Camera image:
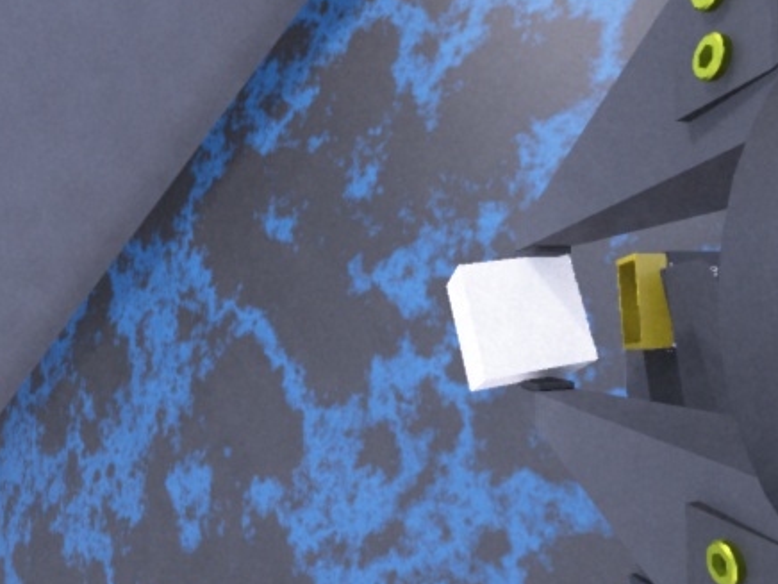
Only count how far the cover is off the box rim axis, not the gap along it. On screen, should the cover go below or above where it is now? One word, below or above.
above
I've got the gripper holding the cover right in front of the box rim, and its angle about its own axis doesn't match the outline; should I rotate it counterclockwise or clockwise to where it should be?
Rotate it 11° clockwise.
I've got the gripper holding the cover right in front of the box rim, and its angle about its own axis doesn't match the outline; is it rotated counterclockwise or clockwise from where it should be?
It's rotated 11° counterclockwise from where it should be.
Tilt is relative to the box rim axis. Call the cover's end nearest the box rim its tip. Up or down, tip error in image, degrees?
Up 7°
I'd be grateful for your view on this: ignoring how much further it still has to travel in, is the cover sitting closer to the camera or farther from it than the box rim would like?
farther
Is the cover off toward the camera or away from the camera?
away from the camera
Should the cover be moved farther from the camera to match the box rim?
No
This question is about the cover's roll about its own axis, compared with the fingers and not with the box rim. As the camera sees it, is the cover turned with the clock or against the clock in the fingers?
against
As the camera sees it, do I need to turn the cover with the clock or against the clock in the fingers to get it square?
with
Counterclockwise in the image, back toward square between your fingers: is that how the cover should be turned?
No
